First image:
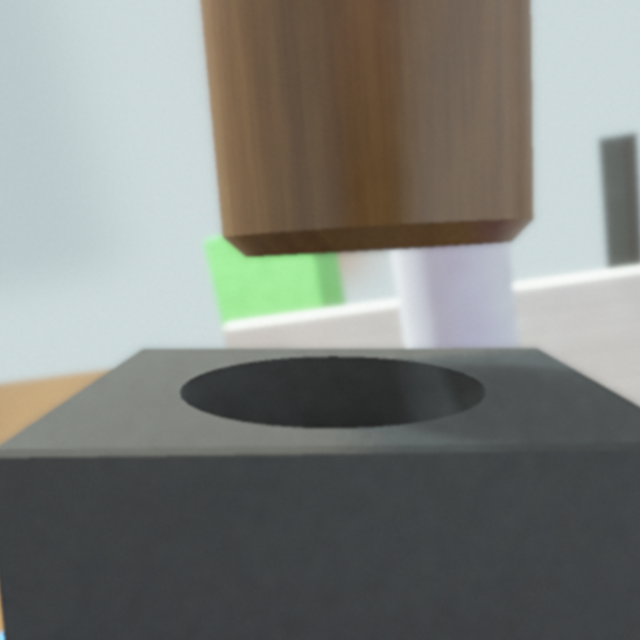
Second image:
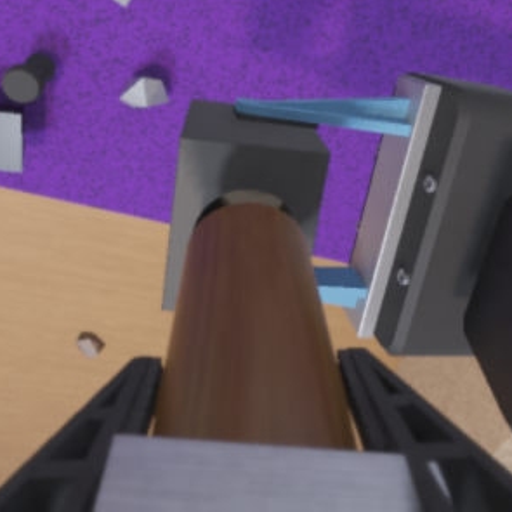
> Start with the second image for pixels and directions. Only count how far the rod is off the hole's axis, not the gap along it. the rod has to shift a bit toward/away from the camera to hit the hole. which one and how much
away, 4.4 mm
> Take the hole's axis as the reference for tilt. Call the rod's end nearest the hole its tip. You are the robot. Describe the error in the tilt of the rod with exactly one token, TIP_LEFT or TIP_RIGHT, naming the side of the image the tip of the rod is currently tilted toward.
TIP_RIGHT
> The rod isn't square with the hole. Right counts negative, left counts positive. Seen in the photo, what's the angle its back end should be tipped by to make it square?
-2°
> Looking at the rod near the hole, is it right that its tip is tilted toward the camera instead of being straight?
Yes
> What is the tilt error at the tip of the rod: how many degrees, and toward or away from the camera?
3° toward the camera
